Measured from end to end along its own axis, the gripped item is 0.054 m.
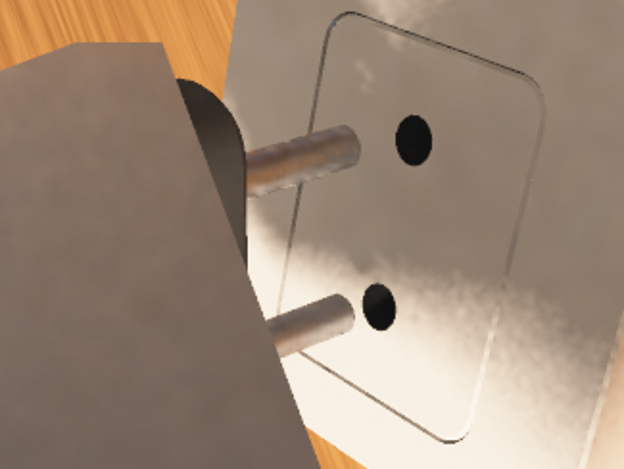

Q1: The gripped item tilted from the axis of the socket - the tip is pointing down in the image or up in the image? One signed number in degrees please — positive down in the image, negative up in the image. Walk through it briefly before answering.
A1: Tip at [347, 230]
10 mm back along its center line: [272, 256]
If it were straight, that would be at [274, 239]
The difference has a component of 16.6 px down in the image
At about 10.03 px/mm, that's 16.6 / 10.03 = 1.7 mm
Its back end leans asin(1.7 / 10) = 10° that way, so its tip points up in the image
Final answer: -10
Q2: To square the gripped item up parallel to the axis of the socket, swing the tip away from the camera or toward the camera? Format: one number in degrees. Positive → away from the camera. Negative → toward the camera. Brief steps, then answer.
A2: If it were straight, the gripped item would be seen about 47° from end-on
It's seen about 53° from end-on
Its back end leans 53 - 47 = 6° away from the camera, so its tip points toward the camera
Final answer: 6
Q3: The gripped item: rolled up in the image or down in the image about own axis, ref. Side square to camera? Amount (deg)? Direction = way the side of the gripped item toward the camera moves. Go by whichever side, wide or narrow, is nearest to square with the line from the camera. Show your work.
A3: Across its tip, its midline runs from [344, 328] to [350, 125]
Square to the camera, that would run from [382, 336] to [311, 124]
So it's rolled about 32° down in the image
Final answer: down, 32°
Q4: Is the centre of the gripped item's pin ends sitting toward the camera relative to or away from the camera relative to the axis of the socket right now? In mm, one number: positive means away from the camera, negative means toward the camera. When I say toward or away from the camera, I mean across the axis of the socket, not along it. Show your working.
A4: Tip at [347, 230], socket at [395, 226]
Gap along the axis ≈ 7.2 mm
Pushed straight in, it lands at [395, 224]
Its miss has a component of 0.1 px toward the camera
Scale that way ≈ 6.63 px/mm
Offset = 0.1 / 6.63 = 0.0 mm
Final answer: 0.0
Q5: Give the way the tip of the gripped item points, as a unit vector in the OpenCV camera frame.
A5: [0.79, -0.30, 0.53]
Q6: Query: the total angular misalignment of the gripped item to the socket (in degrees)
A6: 11°
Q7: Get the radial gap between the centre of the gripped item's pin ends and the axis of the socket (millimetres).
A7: 0.1 mm
